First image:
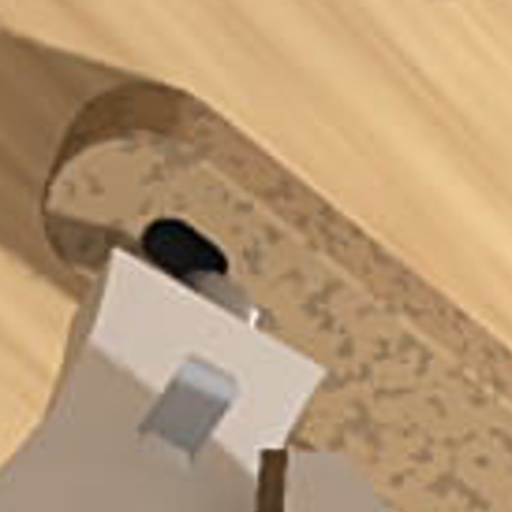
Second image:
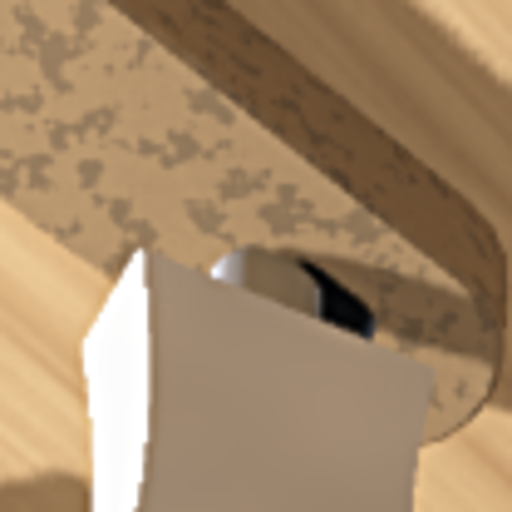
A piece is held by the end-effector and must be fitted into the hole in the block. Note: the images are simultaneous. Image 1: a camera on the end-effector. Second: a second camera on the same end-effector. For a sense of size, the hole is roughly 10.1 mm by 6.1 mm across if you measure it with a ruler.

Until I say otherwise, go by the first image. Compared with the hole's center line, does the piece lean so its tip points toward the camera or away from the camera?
Away

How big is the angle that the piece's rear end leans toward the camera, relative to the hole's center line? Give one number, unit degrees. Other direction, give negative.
3

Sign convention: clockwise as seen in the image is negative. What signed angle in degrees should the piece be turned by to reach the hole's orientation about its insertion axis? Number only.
-12

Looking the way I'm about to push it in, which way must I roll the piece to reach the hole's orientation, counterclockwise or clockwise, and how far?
Clockwise, 12°.

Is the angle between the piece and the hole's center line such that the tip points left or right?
Right

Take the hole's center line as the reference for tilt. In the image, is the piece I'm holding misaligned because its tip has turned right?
Yes

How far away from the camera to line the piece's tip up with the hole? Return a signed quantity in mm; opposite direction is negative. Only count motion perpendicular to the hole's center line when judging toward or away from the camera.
-3.3

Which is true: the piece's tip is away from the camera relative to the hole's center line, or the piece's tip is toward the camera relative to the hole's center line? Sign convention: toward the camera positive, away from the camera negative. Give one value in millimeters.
-3.3
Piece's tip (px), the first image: [220, 290]
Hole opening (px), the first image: [184, 253]
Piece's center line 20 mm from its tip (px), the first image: [178, 391]
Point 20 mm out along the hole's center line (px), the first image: [161, 364]
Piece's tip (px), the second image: [267, 269]
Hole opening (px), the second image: [318, 309]
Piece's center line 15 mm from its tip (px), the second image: [261, 389]
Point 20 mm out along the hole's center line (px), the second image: [284, 460]
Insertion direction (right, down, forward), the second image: [-0.01, -0.44, 0.90]
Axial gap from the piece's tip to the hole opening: 0.8 mm
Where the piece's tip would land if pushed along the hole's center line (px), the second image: [268, 264]
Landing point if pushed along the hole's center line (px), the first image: [221, 286]
